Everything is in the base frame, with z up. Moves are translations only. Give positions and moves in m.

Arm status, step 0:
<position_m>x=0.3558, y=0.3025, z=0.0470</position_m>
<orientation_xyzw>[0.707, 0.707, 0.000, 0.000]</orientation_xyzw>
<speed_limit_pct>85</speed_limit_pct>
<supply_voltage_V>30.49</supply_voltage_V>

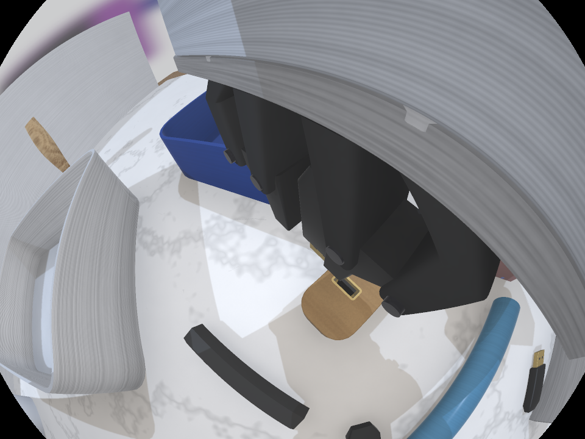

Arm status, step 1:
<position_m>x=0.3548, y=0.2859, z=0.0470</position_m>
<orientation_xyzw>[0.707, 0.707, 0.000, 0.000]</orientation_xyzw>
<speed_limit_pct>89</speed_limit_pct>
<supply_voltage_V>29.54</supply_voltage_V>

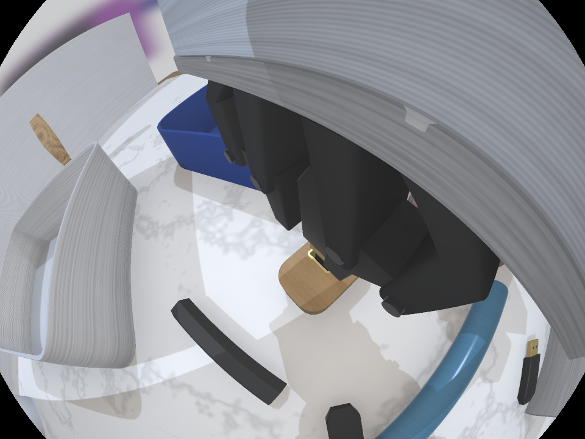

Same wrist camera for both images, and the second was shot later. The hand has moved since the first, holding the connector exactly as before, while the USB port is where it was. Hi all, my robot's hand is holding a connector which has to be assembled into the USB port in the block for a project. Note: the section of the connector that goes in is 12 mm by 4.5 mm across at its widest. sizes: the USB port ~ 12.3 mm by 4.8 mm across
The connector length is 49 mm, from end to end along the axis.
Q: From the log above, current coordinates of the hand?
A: x=0.3548, y=0.2859, z=0.0470
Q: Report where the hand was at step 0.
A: x=0.3558, y=0.3025, z=0.0470
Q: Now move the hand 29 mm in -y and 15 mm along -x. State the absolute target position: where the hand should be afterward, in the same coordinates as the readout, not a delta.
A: x=0.3398, y=0.2569, z=0.0470
